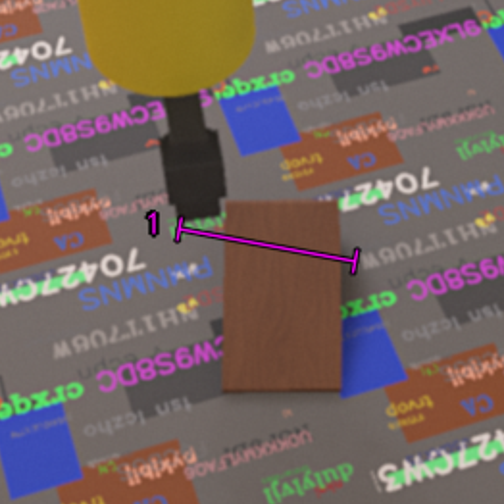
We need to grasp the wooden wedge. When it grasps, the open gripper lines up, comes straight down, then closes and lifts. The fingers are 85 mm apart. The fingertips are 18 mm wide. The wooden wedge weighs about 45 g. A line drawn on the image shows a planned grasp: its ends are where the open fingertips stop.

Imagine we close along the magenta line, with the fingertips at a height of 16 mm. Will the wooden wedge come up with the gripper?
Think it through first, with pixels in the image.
Open fingertips: (179, 229) and (355, 261)
Way in: clear.
The fingers overlap it by 11 mm from their tips.
Width at the pads: 59 mm
Once gripped, the pads press on it about 15° from head-on.
Weight: about 45 g
Center of mass: (282, 278), 14 mm horizontally from the middle of where it's gripped
The pads can hold that.
Answer: Yes.
